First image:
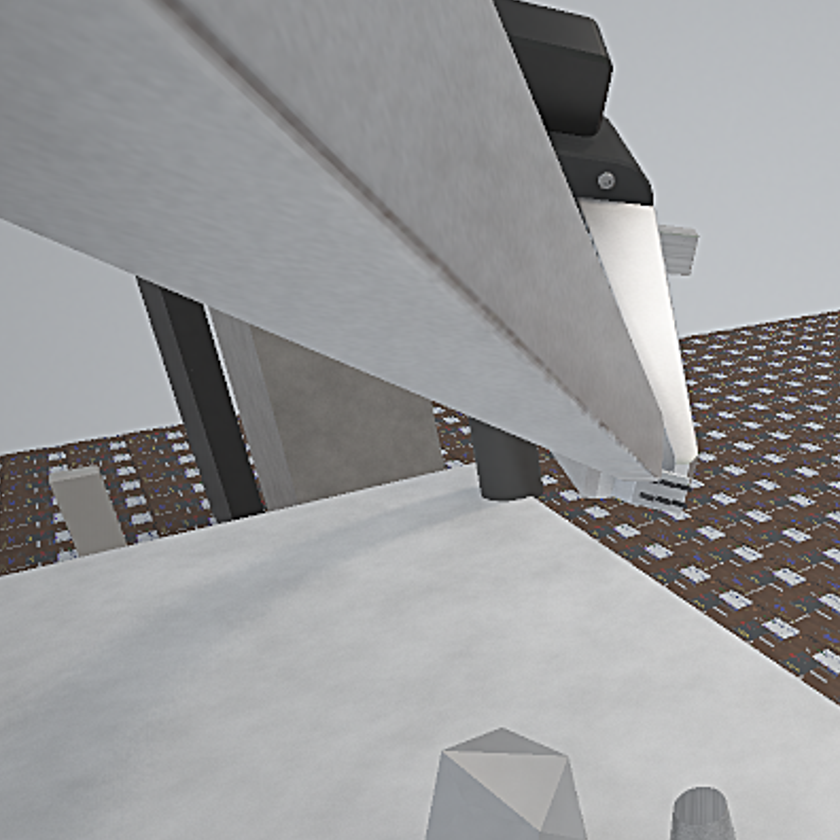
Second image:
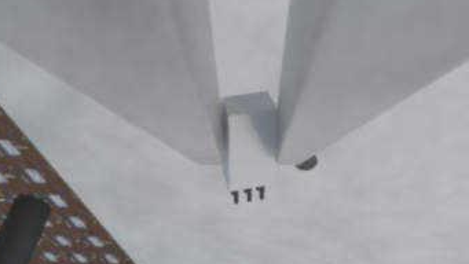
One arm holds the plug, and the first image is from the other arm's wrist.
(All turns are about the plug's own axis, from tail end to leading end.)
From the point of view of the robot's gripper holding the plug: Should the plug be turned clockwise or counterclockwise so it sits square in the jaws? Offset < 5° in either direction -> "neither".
Clockwise
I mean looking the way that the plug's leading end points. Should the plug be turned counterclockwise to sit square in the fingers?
No
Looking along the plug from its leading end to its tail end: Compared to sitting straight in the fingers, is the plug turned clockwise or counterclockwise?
Clockwise
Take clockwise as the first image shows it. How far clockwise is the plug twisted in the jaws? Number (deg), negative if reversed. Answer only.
15
